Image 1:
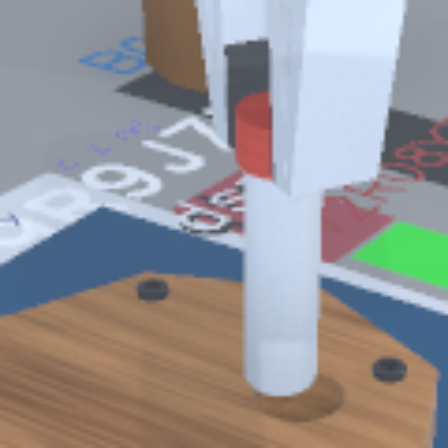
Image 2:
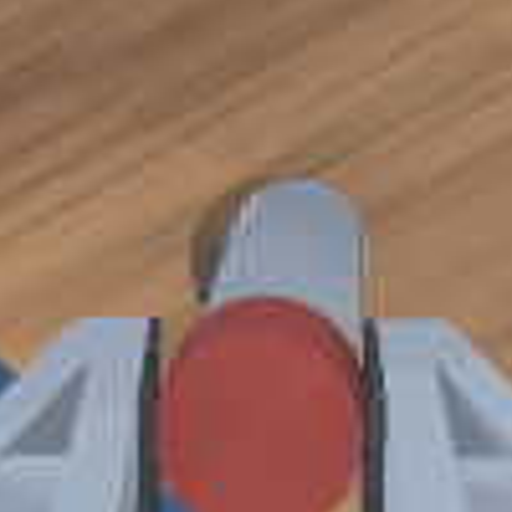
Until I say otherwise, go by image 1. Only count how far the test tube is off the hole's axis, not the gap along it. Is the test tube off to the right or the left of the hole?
It's off to the left.
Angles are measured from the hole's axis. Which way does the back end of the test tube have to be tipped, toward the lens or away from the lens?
Away from the lens
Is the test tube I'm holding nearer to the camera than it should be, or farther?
It's farther than it should be.
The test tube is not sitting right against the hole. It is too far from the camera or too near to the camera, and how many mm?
Too far from the camera, by 0.6 mm.
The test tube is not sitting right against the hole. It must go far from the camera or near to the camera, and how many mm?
Near to the camera, by 0.6 mm.
